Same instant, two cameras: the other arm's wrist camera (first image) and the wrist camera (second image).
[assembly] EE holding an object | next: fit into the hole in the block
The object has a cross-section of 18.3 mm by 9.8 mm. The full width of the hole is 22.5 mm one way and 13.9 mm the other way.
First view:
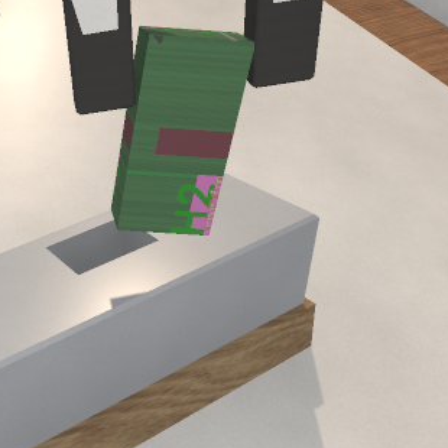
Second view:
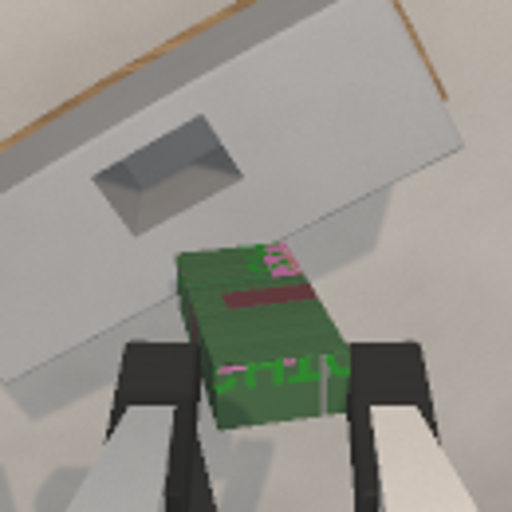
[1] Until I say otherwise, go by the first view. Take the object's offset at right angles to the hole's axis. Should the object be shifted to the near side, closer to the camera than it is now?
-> No

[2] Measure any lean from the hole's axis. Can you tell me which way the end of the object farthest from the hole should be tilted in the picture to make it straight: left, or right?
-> Left

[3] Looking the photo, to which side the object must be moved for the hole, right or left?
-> Left

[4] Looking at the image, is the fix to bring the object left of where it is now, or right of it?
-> The fix is to bring it left.

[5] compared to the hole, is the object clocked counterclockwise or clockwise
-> clockwise

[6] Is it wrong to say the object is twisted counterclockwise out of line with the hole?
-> Yes

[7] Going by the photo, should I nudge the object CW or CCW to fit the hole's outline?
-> Nudge it 29° CCW.

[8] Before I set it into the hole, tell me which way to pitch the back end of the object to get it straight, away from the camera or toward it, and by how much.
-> Toward the camera by 7°

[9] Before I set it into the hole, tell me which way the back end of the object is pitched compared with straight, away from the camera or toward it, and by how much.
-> Away from the camera by 7°

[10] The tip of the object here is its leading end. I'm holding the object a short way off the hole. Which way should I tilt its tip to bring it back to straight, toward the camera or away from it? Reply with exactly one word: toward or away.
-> away
